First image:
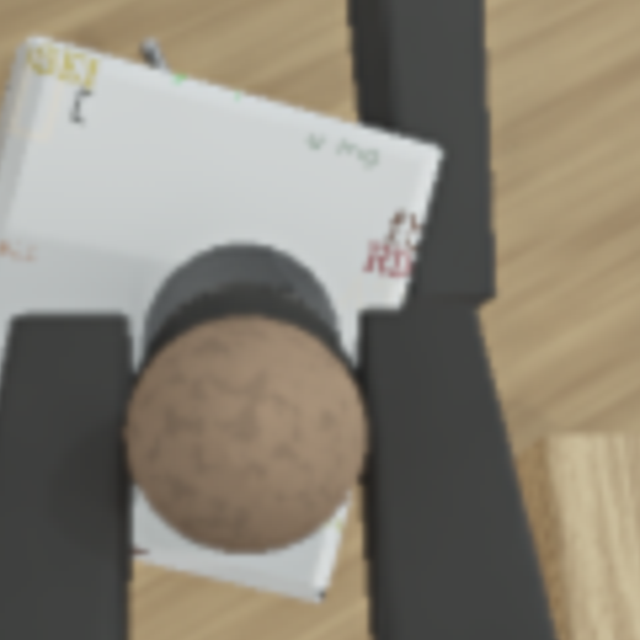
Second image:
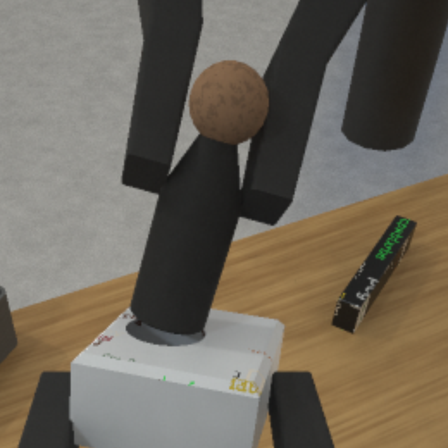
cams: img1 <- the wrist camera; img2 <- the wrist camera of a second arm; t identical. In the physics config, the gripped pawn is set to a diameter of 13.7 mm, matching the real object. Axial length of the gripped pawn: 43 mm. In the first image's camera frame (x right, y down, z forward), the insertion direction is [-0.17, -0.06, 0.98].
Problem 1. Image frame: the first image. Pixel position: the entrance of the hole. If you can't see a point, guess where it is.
(242,343)
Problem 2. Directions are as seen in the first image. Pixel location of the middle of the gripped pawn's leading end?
(244,379)
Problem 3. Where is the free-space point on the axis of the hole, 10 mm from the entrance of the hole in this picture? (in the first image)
(270,355)
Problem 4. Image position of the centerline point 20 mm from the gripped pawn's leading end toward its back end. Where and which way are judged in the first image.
(245,406)
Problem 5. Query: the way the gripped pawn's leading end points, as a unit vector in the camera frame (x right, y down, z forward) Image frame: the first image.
[0.01, -0.04, 1.00]
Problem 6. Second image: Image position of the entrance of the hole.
(165,330)
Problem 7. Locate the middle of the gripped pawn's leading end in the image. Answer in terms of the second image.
(166,318)
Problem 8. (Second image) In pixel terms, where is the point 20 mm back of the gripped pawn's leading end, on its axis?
(198,208)
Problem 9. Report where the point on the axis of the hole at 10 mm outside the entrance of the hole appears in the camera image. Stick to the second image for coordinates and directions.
(170,274)
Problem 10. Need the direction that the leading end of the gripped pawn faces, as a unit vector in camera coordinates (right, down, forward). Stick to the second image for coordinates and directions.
[-0.27, 0.87, 0.42]
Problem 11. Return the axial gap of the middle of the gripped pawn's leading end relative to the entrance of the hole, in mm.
1.3
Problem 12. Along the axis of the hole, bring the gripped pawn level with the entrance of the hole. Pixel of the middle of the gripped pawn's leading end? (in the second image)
(166,325)
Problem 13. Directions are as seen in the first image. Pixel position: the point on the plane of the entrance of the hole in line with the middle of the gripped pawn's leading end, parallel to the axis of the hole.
(241,378)
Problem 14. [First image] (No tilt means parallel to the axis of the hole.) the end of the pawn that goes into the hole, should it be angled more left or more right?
left
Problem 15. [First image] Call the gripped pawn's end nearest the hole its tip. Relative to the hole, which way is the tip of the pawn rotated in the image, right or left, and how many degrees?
Right, 10 degrees
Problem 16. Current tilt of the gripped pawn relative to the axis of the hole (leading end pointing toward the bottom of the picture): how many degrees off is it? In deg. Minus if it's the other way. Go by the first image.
+1
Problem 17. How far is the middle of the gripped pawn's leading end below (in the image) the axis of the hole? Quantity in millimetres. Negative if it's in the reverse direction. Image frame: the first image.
+2.4
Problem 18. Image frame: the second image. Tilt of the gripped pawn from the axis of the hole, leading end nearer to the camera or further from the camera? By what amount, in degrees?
1 deg further
